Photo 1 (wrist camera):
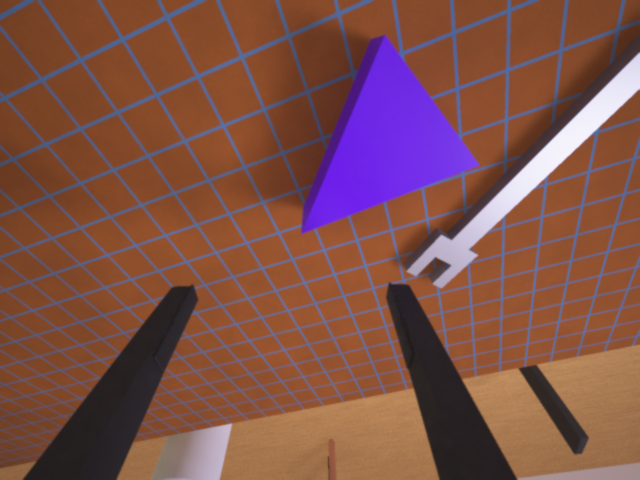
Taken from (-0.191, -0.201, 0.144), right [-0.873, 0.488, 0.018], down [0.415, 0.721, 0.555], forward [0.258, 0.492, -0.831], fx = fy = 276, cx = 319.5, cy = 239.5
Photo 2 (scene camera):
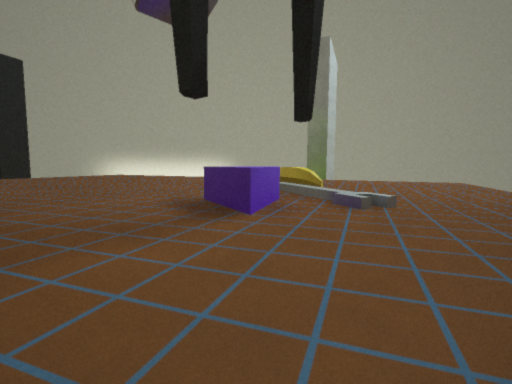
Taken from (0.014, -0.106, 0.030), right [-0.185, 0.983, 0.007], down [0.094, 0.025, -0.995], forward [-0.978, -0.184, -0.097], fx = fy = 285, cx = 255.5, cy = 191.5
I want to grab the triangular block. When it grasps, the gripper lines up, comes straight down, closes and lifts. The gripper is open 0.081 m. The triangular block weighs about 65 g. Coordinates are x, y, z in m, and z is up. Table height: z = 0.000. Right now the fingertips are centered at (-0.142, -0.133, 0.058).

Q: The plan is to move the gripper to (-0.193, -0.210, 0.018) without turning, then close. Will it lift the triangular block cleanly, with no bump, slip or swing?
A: No

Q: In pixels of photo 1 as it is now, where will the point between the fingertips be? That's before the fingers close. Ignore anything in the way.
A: (307, 26)

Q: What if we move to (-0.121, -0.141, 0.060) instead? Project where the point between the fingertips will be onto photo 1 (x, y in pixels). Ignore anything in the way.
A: (240, 299)

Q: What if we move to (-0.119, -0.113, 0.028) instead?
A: (281, 289)

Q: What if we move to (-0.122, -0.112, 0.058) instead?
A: (281, 333)

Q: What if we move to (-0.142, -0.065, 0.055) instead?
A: (358, 364)
